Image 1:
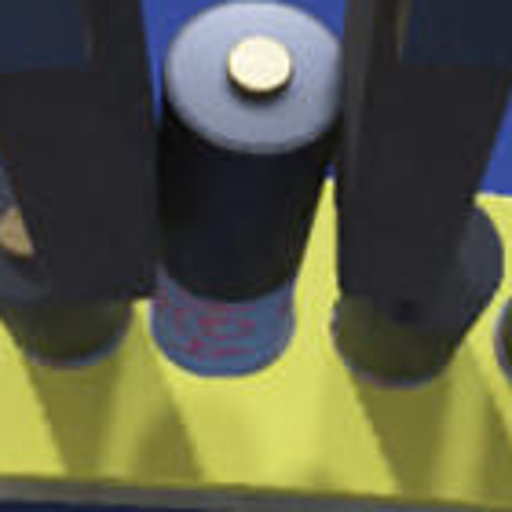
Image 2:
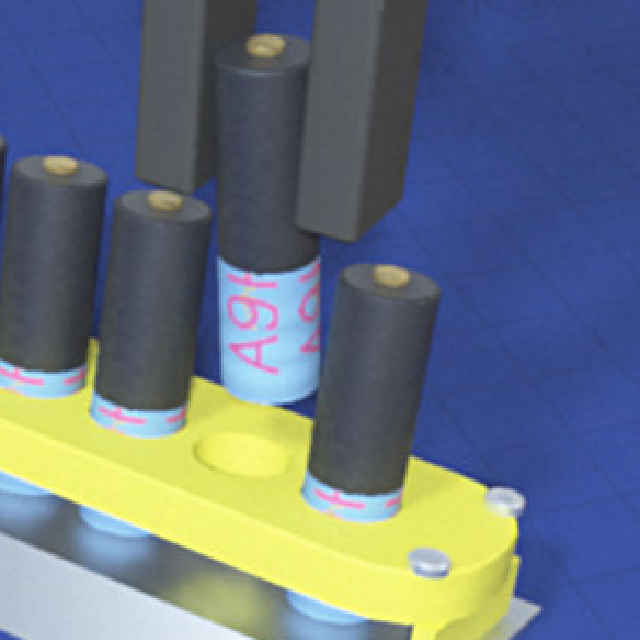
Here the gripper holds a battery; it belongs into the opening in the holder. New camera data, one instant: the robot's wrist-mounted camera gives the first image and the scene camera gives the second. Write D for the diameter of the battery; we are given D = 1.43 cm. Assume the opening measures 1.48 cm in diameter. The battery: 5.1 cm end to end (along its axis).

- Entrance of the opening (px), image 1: (231, 314)
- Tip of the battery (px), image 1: (216, 317)
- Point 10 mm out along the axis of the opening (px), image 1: (230, 295)
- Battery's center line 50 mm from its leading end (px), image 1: (258, 71)
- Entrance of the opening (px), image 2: (242, 455)
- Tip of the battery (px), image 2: (271, 380)
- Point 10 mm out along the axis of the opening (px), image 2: (251, 393)
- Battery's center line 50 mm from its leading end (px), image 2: (265, 51)
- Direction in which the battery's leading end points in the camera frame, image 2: [0.00, 0.84, 0.54]
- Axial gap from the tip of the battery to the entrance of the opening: 11.7 mm
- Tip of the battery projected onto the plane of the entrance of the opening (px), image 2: (259, 452)
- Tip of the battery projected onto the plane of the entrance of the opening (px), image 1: (218, 338)
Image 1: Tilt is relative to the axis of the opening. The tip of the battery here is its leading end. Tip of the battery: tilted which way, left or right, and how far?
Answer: 5° to the left
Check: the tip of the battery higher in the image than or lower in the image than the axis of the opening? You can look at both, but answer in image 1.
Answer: Lower
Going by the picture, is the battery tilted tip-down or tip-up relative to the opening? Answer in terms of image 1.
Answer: tip-down
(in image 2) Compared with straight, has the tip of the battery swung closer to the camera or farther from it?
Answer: farther
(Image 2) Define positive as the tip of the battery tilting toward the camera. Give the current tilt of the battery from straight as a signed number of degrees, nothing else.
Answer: -8
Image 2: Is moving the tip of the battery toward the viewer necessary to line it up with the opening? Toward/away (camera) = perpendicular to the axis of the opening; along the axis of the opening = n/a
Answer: Yes
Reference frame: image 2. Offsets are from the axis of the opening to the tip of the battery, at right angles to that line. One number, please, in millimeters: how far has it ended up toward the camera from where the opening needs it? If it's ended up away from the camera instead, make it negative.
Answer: -2.0 mm
